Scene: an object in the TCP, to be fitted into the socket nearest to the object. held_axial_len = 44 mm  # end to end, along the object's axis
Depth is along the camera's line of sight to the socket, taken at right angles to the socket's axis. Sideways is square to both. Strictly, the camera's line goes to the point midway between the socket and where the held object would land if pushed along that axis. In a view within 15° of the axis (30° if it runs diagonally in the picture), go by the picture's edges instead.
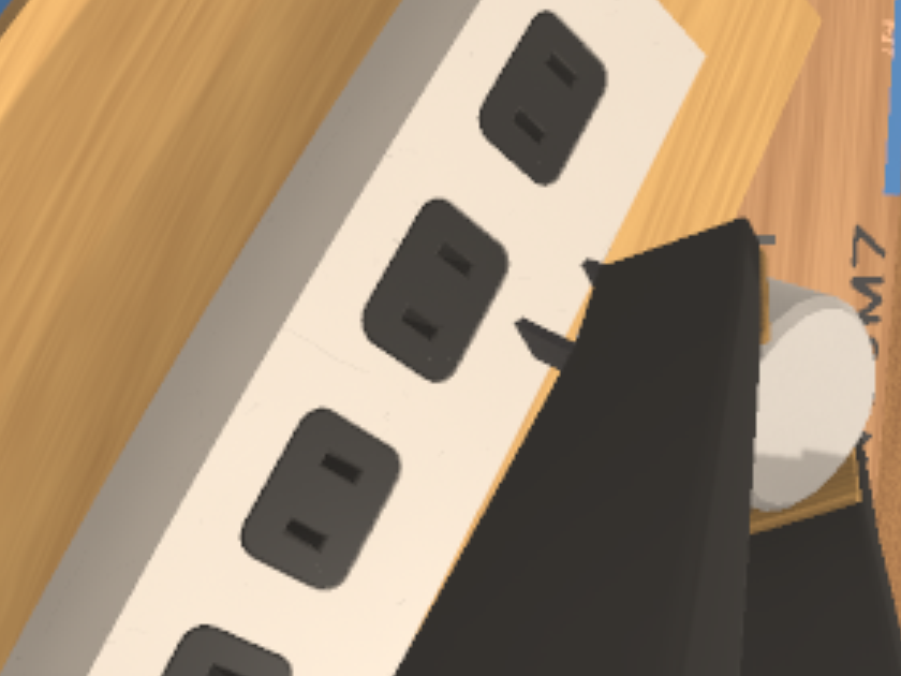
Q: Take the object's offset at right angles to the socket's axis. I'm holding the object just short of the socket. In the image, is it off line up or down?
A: up
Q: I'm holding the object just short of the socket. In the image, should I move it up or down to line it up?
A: down
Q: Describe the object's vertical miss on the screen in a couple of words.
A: Too far up
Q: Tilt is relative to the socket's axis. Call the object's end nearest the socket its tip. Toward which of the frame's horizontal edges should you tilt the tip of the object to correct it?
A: Toward the bottom edge
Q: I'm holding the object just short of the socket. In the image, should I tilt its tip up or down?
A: Down
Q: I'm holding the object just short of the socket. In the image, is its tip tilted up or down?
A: Up
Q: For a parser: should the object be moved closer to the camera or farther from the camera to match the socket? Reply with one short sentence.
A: It should be moved farther from the camera.
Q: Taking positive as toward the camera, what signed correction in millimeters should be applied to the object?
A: -9.7 mm
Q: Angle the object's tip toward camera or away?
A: toward
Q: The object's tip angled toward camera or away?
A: away
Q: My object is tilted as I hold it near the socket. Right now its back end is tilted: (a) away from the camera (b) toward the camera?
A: b
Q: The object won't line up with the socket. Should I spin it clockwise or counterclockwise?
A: Spin it 19° counterclockwise.
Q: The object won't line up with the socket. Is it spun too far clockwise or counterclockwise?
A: It's spun 19° too far clockwise.
